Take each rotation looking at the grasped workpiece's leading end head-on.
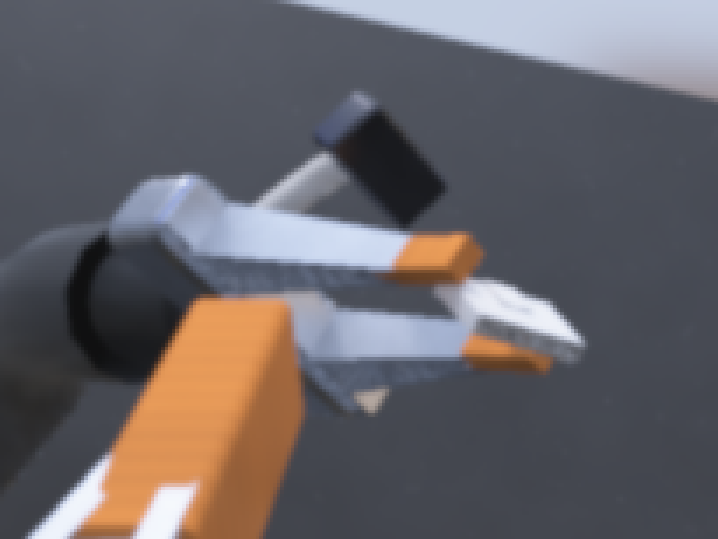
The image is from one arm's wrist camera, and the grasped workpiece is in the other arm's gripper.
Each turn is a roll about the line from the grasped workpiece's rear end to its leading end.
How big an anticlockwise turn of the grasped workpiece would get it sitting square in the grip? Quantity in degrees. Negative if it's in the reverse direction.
-26
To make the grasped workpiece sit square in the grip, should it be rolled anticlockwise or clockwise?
clockwise
